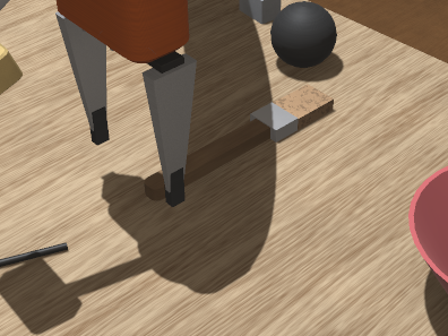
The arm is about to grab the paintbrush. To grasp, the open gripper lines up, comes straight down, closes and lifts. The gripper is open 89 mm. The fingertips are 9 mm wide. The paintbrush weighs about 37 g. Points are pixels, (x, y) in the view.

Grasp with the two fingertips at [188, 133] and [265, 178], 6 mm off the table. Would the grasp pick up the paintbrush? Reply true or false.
true
